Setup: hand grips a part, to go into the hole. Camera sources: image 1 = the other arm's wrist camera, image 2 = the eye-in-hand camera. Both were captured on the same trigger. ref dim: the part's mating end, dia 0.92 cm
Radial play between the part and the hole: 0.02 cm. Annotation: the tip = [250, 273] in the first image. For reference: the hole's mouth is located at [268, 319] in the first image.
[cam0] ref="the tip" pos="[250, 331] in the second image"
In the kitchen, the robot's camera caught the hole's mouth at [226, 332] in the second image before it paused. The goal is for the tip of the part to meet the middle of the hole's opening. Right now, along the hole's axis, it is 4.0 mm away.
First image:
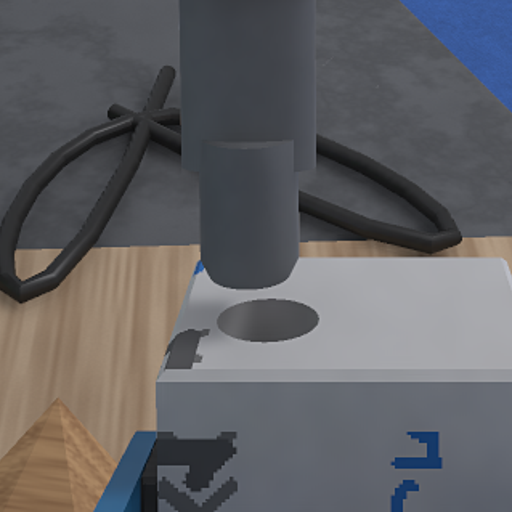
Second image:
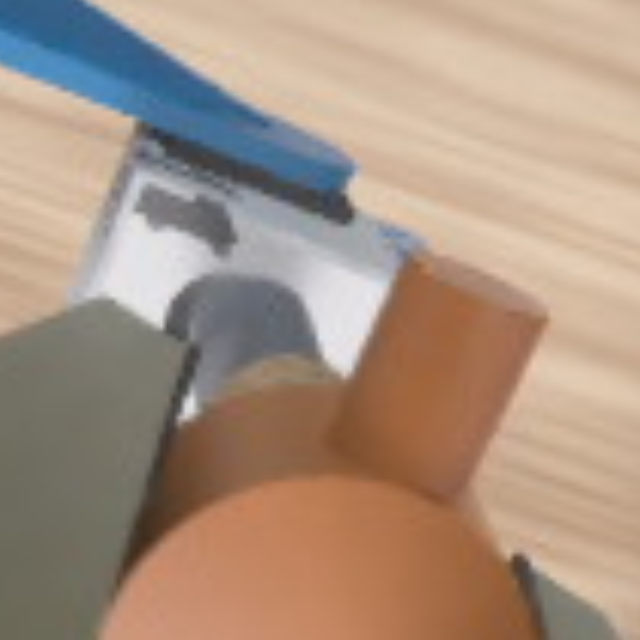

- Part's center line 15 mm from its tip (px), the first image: [248, 116]
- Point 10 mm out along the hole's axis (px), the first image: [267, 215]
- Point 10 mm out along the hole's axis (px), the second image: [231, 370]
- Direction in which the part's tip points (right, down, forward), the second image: [-0.13, -0.34, 0.93]
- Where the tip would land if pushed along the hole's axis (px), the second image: [247, 316]
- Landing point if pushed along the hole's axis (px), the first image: [250, 315]
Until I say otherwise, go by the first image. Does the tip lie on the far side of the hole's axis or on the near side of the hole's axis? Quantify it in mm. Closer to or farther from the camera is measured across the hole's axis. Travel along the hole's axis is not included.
1.1 mm to the far side
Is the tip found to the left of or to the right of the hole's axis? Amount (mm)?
1.6 mm left
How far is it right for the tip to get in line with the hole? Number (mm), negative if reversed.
+1.6
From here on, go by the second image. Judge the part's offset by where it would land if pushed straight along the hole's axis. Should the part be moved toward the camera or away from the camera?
away from the camera
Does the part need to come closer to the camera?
No.
